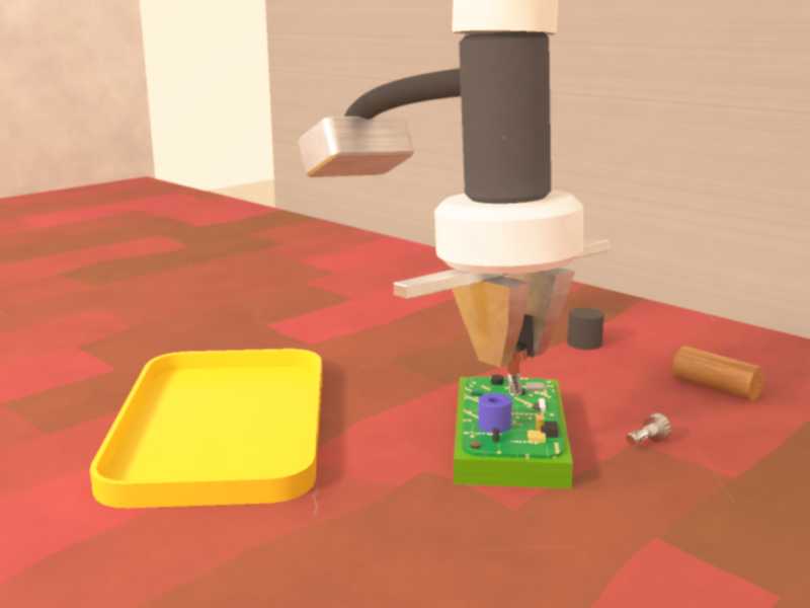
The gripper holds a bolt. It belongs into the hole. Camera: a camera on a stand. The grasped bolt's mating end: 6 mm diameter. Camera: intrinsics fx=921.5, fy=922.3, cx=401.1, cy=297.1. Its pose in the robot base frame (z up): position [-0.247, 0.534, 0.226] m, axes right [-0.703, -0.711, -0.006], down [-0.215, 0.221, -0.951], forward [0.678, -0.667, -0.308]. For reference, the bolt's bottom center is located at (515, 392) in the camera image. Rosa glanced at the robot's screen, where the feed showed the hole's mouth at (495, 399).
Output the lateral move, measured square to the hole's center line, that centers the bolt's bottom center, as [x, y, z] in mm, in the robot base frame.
[12.5, 0.4, 0.0]
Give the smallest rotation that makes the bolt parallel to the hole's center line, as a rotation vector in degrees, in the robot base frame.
[7, -2, 0]
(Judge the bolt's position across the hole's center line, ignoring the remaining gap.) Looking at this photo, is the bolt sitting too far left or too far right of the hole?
It's sitting too far right.
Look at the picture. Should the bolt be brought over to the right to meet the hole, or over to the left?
left
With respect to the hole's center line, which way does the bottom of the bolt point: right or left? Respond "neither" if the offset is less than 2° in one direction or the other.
Right
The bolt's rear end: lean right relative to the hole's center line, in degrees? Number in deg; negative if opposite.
-6
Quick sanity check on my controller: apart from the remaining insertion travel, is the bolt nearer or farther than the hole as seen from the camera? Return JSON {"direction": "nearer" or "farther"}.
{"direction": "nearer"}
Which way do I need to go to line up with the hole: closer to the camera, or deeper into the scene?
Deeper into the scene.
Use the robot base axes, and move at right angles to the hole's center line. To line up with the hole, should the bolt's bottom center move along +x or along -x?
+x
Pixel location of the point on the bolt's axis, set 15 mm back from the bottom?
(513, 365)
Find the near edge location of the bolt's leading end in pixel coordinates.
(515, 395)
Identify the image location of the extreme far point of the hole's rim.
(495, 396)
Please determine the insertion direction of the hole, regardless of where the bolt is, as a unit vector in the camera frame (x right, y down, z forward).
[0.01, 0.95, 0.31]
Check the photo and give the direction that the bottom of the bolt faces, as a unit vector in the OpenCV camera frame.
[0.12, 0.92, 0.37]
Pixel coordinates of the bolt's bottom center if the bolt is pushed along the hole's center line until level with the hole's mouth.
(515, 406)
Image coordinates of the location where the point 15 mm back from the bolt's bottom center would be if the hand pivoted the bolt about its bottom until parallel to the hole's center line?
(516, 364)
